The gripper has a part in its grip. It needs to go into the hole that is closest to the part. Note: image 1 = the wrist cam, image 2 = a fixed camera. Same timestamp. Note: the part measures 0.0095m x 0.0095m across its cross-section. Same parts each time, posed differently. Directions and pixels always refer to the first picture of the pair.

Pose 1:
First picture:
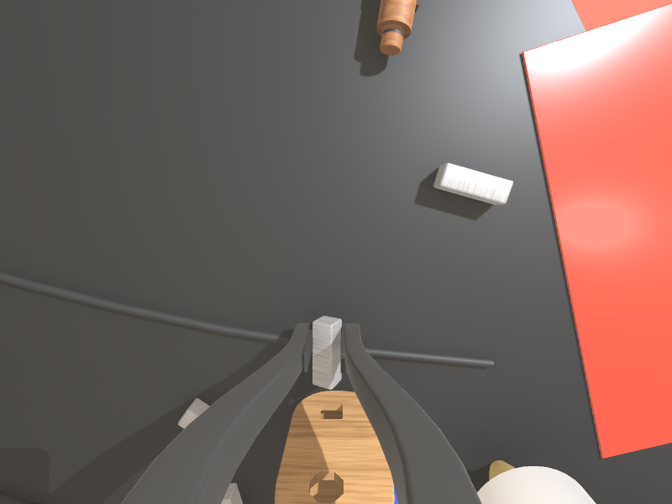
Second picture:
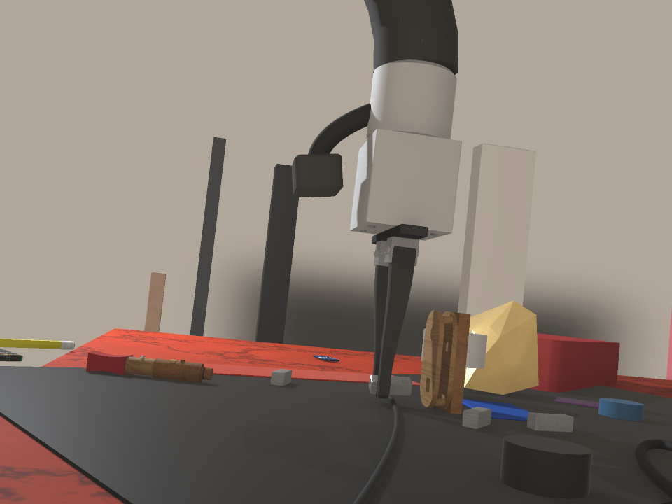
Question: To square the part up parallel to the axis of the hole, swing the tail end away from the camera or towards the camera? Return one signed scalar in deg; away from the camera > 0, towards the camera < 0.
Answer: -2.3
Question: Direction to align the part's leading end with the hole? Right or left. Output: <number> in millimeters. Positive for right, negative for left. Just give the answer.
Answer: 2
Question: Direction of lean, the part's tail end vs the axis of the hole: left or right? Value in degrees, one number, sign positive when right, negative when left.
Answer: 0.8
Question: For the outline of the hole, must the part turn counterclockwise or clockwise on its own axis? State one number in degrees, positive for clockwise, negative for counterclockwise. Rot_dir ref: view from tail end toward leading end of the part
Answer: -26.2

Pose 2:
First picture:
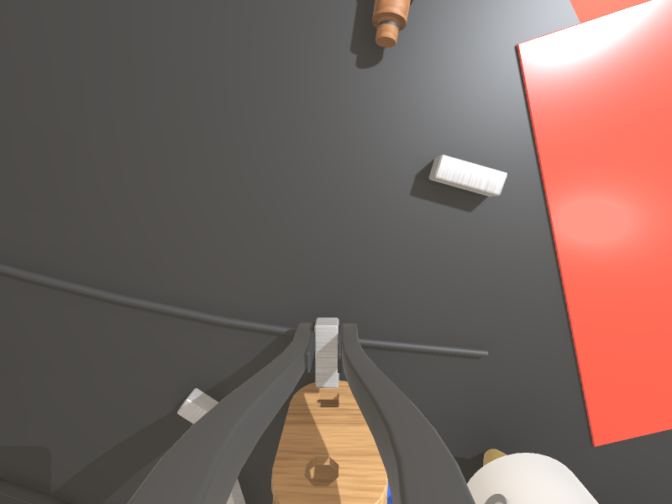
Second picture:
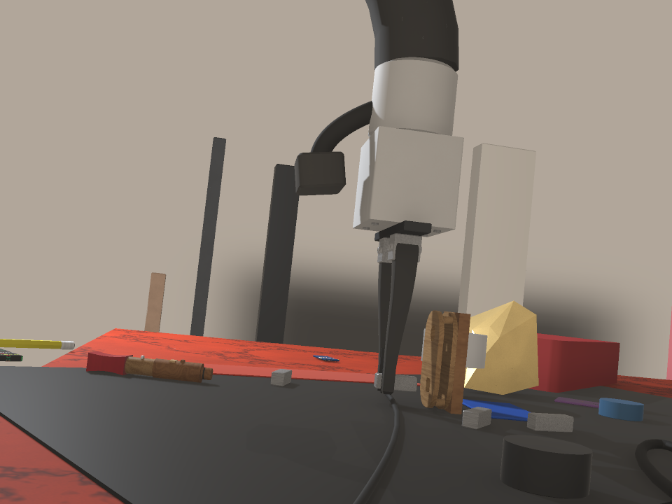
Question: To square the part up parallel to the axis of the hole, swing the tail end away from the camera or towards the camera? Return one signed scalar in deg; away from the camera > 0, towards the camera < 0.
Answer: 0.0
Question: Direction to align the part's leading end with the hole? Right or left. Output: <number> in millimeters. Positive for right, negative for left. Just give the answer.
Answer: 0
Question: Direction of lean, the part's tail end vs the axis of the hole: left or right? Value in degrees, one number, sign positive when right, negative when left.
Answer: 0.0
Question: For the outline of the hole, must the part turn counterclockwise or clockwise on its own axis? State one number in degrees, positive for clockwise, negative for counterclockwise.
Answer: 0.0

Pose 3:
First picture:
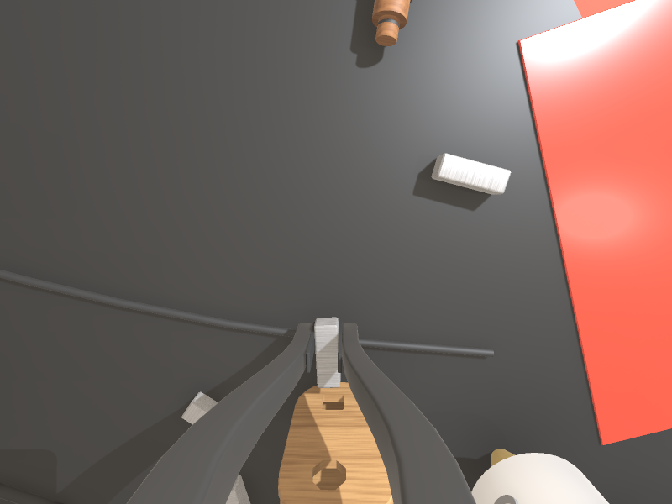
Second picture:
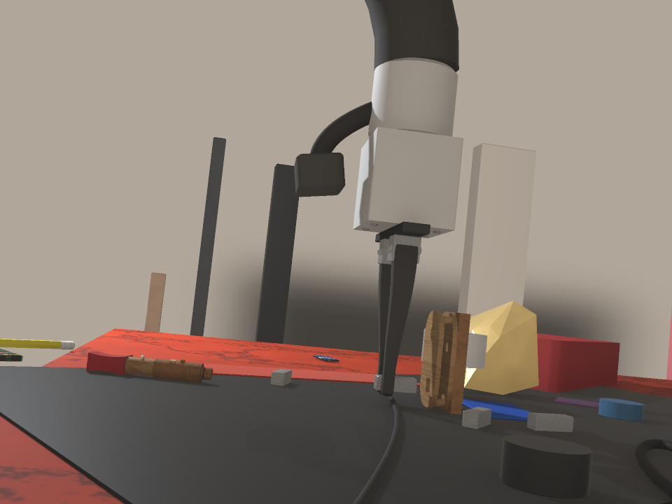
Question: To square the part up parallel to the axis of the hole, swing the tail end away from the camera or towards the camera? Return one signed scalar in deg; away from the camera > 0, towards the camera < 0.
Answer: 0.0
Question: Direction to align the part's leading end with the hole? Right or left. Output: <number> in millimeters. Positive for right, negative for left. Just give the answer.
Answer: 1
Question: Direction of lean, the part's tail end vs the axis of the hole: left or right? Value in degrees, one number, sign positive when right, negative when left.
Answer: -1.2
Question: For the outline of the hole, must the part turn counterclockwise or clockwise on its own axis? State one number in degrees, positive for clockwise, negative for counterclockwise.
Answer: 0.0
